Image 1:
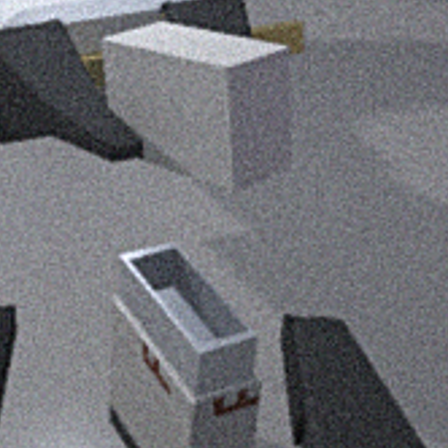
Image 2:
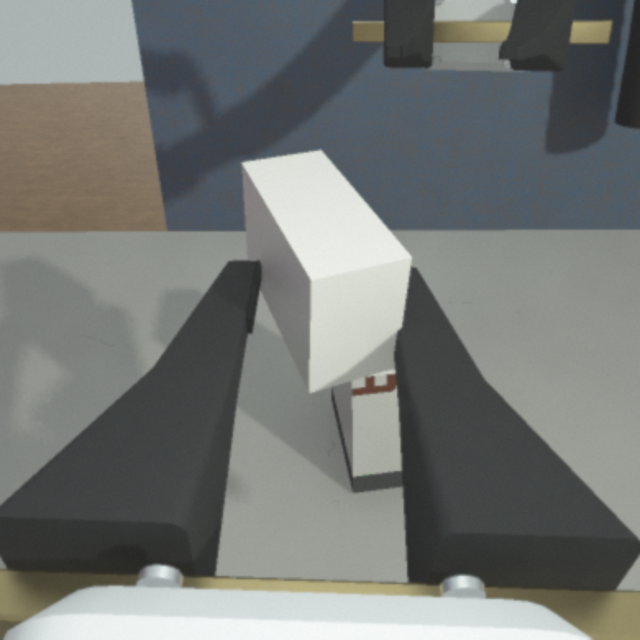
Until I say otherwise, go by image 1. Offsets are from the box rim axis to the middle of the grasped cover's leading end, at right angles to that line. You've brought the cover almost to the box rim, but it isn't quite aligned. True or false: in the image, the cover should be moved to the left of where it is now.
True
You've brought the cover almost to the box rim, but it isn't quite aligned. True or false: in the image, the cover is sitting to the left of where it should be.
False
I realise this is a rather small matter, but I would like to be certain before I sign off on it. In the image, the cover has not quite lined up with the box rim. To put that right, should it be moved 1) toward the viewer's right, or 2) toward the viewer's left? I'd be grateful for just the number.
2
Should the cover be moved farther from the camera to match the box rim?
No
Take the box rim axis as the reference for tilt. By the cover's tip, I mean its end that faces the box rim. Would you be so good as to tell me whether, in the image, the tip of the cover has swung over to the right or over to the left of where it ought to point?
It has swung 7.1° over to the right.
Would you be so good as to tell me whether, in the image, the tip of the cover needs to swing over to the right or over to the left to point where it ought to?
It needs to swing 7.1° over to the left.
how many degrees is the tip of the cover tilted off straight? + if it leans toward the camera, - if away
+8.8°
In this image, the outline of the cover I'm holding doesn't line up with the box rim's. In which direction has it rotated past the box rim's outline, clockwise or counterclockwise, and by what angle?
Counterclockwise, 13.9°.
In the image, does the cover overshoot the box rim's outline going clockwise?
No.
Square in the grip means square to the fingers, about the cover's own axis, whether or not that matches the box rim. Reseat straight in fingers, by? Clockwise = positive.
+22.9°
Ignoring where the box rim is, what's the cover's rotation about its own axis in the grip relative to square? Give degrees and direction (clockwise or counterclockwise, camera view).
22.9° counterclockwise
